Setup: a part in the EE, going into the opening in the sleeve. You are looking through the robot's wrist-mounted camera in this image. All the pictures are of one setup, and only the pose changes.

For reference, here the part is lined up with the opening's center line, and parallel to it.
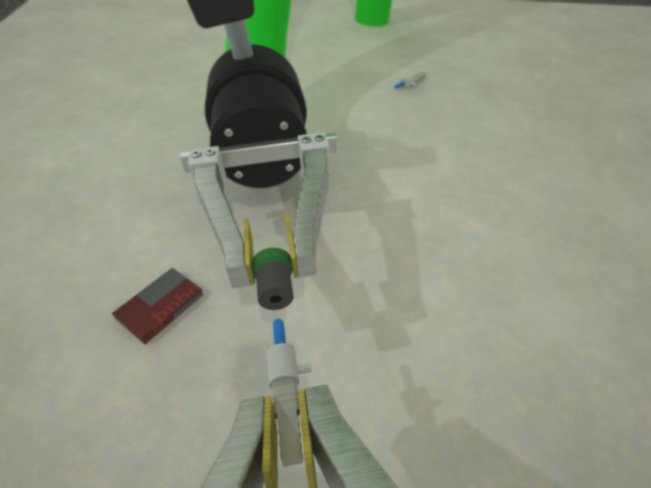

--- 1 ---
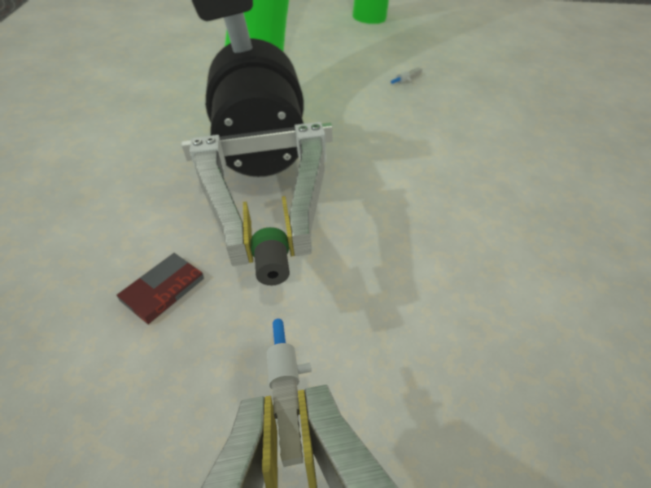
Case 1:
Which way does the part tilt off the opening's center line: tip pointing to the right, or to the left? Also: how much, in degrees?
0°

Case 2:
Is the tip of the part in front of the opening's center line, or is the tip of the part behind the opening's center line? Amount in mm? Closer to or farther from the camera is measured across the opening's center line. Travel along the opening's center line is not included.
0.1 mm in front

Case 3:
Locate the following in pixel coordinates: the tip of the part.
[277, 321]

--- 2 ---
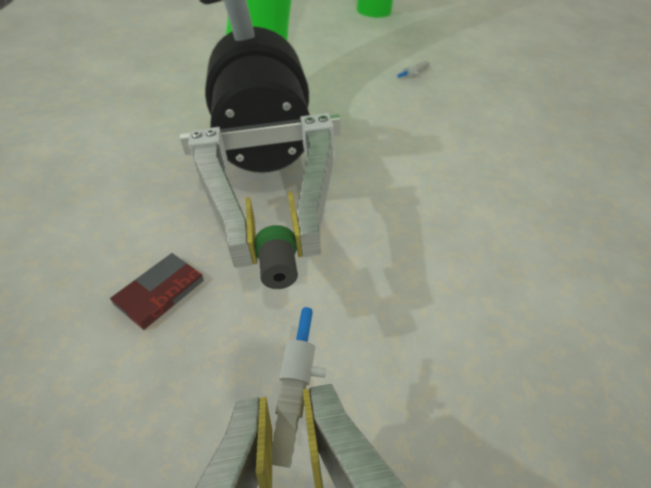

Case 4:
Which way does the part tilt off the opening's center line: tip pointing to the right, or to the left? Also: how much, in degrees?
18° right

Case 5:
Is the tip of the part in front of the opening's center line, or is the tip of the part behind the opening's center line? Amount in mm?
1.8 mm behind

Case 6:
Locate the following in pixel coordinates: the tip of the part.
[307, 308]

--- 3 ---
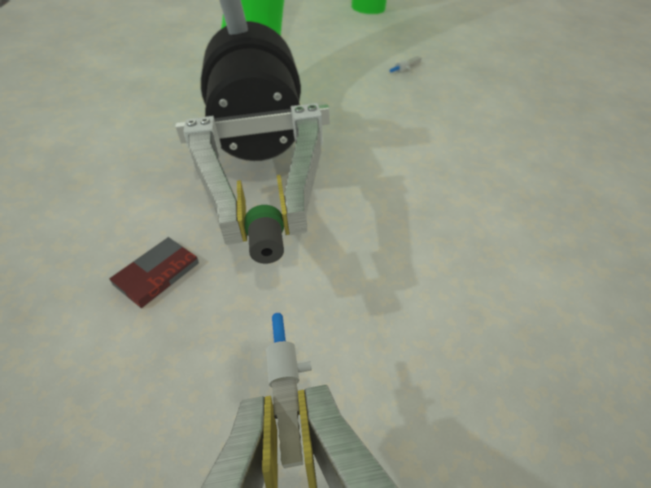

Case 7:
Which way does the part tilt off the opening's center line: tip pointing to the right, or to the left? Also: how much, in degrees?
0°

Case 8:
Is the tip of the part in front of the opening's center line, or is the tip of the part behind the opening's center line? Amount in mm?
5.5 mm behind

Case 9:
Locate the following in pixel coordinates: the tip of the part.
[277, 314]

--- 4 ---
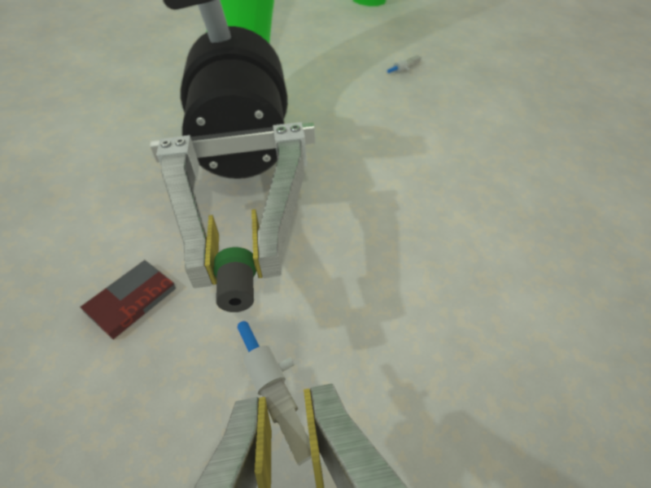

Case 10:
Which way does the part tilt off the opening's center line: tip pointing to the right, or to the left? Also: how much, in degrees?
22° left

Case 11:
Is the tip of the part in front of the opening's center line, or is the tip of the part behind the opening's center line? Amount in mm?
2.1 mm in front

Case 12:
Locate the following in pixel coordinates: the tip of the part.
[241, 323]

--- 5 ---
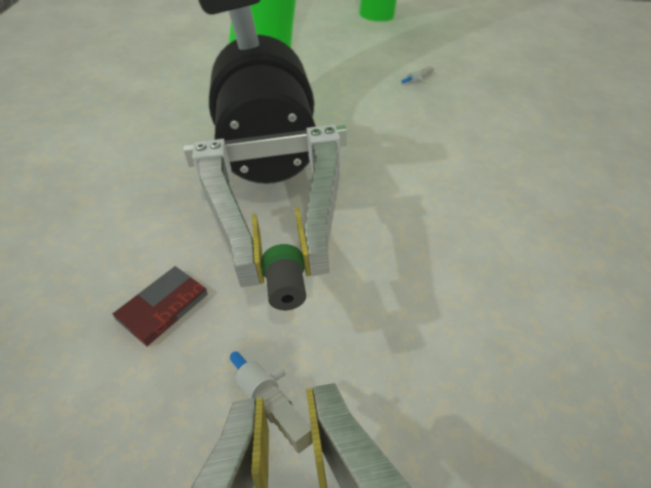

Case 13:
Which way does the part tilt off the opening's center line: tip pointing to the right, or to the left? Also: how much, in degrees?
25° left

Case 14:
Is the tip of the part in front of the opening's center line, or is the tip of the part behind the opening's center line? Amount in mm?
21.6 mm behind

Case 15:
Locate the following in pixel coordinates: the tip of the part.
[233, 355]

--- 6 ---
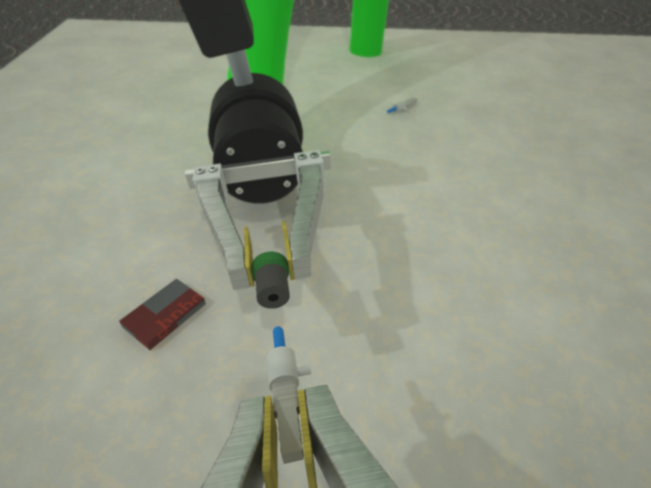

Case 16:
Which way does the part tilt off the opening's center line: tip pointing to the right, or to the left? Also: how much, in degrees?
0°

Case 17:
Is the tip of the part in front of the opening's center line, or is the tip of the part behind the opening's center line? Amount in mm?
3.9 mm in front

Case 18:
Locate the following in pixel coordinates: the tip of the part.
[277, 329]
